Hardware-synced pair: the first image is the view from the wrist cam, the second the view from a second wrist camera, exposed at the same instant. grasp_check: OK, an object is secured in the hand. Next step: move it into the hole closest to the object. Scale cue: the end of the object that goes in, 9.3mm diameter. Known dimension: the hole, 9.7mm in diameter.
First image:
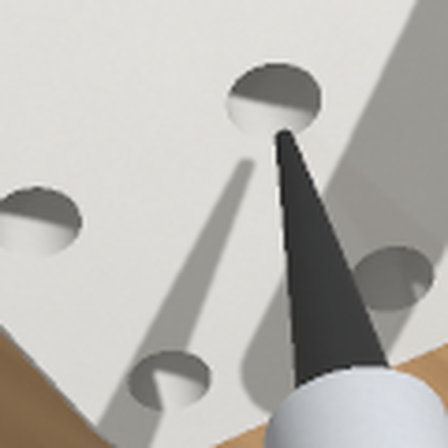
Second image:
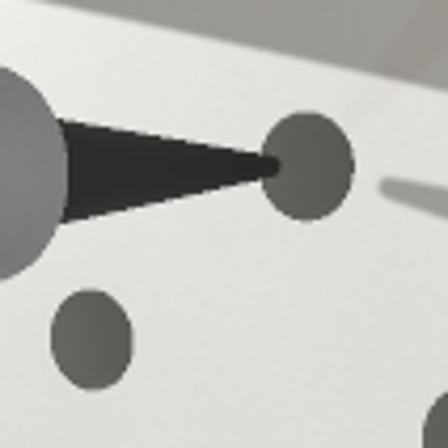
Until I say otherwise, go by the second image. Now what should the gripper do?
It's lined up and straight, so push it straight in.
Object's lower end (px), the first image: [284, 137]
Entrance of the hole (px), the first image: [274, 102]
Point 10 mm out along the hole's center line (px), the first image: [289, 161]
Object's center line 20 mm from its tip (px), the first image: [316, 267]
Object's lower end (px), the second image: [271, 166]
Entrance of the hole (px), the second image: [305, 166]
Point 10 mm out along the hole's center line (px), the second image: [249, 167]
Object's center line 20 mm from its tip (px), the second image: [144, 169]
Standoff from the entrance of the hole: 6 mm
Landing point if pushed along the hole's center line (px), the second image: [305, 165]
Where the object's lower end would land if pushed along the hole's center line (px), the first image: [274, 101]
